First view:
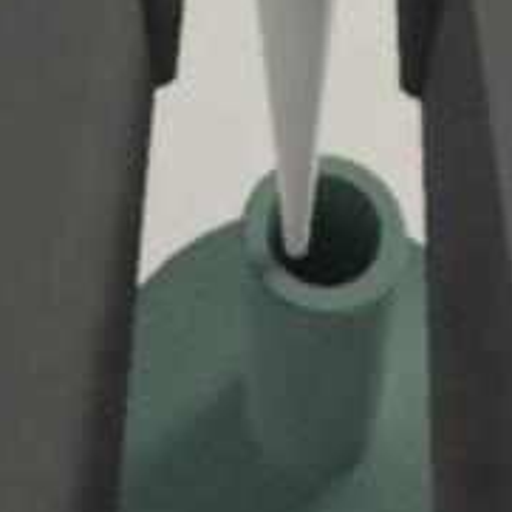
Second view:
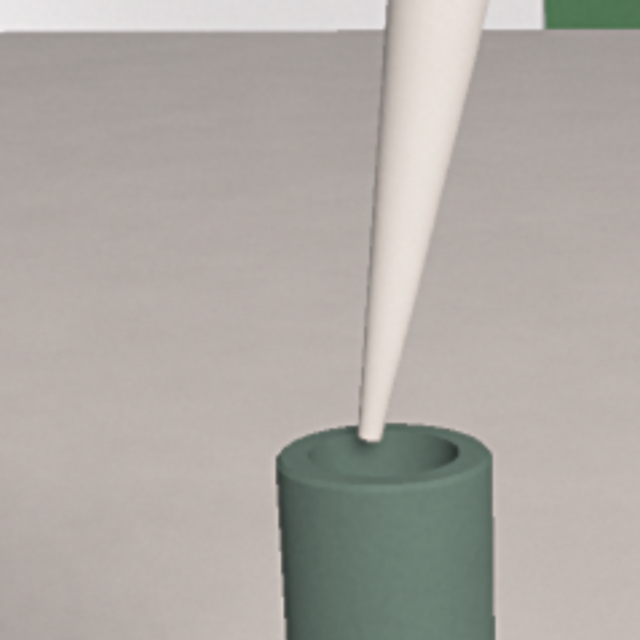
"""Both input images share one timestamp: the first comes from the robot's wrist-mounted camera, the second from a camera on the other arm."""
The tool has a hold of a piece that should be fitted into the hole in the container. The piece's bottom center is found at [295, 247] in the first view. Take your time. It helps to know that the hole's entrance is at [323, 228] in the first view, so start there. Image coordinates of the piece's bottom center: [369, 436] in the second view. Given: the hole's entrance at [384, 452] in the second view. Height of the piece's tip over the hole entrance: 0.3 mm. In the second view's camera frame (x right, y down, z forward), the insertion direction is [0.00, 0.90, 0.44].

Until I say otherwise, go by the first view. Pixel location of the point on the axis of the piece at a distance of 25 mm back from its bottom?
[297, 51]

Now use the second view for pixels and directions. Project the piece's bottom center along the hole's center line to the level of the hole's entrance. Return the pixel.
[369, 440]

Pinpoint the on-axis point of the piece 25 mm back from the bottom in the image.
[422, 94]

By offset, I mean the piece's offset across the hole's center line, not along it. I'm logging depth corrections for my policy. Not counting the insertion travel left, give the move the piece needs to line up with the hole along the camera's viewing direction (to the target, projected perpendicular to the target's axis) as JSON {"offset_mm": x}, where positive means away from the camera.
{"offset_mm": -3.2}

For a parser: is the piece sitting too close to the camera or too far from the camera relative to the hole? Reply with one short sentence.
It is too far from the camera.

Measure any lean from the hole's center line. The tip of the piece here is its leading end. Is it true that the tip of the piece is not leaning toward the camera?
Yes

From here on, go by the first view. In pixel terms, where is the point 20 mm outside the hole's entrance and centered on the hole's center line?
[331, 114]

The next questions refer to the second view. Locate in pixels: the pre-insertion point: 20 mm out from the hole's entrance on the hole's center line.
[373, 172]

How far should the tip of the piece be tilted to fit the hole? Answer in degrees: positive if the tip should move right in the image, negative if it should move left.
+11°

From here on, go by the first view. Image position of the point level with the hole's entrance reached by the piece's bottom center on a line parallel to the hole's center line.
[295, 249]

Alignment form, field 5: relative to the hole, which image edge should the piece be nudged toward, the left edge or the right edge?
Right edge
